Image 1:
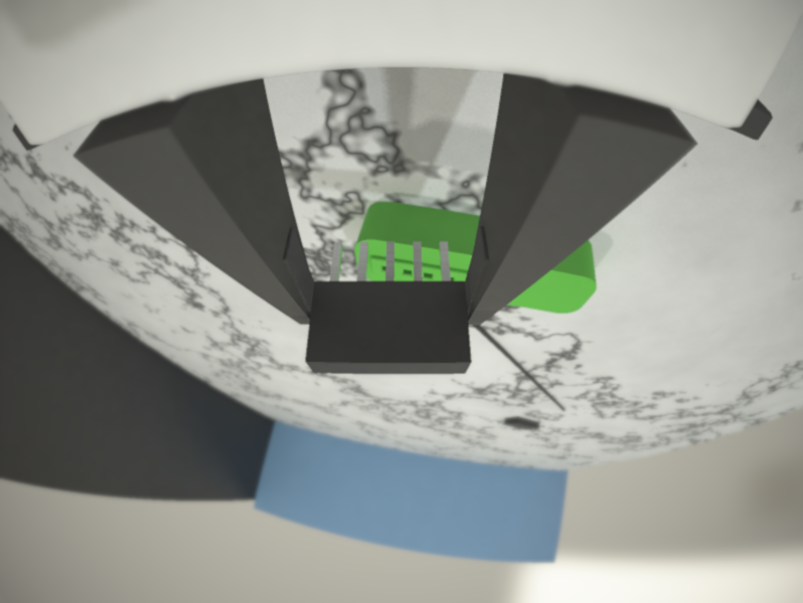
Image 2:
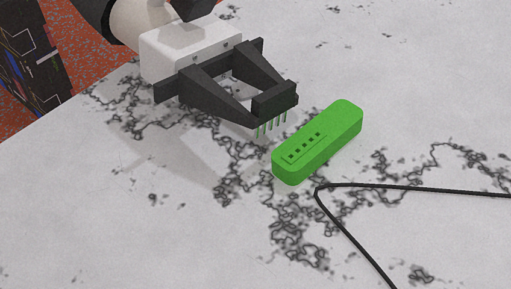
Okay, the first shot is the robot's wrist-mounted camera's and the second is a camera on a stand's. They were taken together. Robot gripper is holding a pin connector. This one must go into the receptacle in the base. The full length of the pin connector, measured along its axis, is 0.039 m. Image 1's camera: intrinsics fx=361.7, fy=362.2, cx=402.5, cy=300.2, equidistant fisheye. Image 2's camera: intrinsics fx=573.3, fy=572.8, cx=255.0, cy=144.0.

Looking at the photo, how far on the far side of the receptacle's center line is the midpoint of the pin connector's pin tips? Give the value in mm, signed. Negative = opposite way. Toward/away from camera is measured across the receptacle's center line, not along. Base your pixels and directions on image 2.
+10.6
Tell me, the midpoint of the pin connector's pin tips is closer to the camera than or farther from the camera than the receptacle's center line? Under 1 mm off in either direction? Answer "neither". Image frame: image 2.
farther
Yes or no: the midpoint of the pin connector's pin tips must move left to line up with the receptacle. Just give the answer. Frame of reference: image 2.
no
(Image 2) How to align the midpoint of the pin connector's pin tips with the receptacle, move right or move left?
right
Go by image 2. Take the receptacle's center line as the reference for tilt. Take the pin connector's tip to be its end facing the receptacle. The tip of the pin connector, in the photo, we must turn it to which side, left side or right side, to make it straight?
right
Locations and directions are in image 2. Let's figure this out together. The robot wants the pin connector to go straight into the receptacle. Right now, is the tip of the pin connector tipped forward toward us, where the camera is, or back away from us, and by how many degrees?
Forward toward us, 8 degrees.
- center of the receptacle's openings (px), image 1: (427, 276)
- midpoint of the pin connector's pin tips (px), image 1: (390, 243)
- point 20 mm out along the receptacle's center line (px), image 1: (418, 324)
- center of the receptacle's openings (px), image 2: (304, 144)
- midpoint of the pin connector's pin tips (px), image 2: (270, 129)
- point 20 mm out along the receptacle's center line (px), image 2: (304, 128)
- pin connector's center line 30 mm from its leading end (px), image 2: (273, 100)
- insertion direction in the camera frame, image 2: [0.06, 0.65, 0.76]
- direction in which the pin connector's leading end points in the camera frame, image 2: [-0.08, 0.75, 0.66]
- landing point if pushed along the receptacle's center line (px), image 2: (270, 135)
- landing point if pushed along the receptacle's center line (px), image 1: (395, 224)
